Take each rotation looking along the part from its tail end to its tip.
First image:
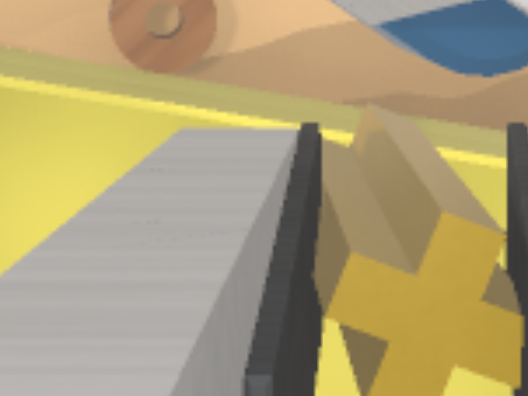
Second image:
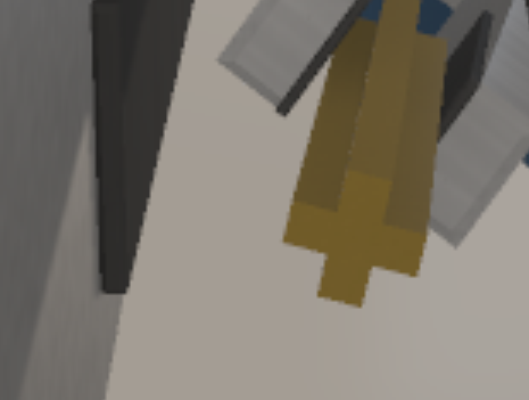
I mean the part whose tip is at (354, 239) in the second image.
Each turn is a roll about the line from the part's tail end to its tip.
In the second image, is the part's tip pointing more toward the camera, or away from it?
Toward

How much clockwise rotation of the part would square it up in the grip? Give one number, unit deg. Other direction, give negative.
-22

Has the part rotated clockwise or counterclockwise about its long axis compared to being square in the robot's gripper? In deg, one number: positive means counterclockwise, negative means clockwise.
-22
